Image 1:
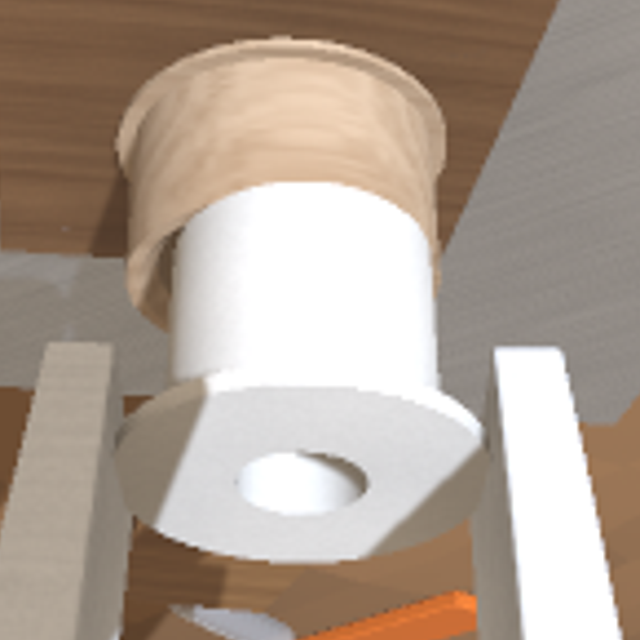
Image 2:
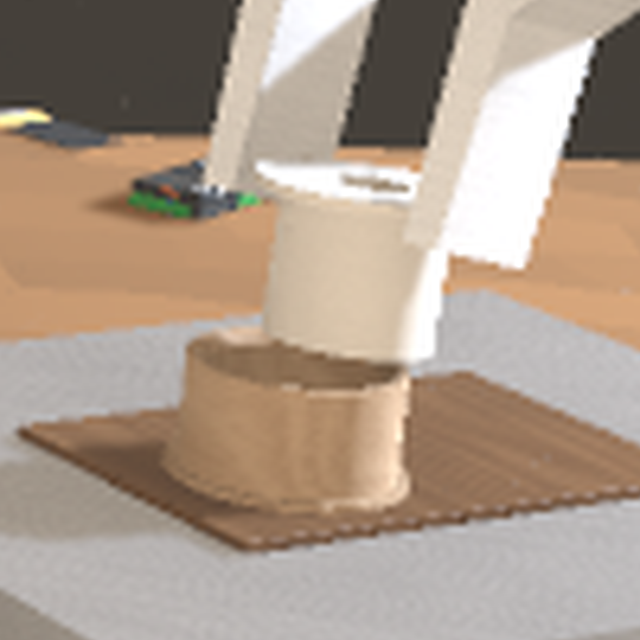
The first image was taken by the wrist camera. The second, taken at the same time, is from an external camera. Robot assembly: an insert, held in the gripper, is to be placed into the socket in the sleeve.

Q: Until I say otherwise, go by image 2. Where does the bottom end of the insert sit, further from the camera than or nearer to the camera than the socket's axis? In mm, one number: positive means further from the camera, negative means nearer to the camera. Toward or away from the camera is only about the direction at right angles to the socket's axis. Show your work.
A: Image 2: leading end at [345, 339], socket at [297, 359]
Image 1: leading end at [302, 264], socket at [283, 285]
Let g be the gap along the axis, d the offset away from image 2's camera, and s the offset to the right in image 2
s ≈ 7.3 mm
In image 2 it looks 4.2 mm out along the axis: 0.96 g + 0.28 d = 4.2
In image 1 it looks -2.2 mm out along the axis: 0.86 g - 0.4 d - 0.33 s = -2.2
Solving: g = 2.8 mm, d = 5.5 mm
Final answer: 5.5

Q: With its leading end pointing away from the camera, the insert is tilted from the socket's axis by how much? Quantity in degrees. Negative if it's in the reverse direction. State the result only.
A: -4
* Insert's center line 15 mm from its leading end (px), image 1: [302, 383]
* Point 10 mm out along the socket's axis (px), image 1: [283, 362]
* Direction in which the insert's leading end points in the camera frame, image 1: [0.03, -0.85, 0.53]
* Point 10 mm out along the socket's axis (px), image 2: [304, 301]
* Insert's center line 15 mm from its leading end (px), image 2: [359, 251]
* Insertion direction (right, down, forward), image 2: [-0.06, 0.97, 0.24]
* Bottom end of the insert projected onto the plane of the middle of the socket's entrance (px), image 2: [343, 355]
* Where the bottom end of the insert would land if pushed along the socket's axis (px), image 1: [302, 242]

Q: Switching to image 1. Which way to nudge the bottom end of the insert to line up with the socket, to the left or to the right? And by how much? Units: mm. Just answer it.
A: 2.2 mm left

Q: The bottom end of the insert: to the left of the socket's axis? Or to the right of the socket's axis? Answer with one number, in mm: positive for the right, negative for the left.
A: 2.2
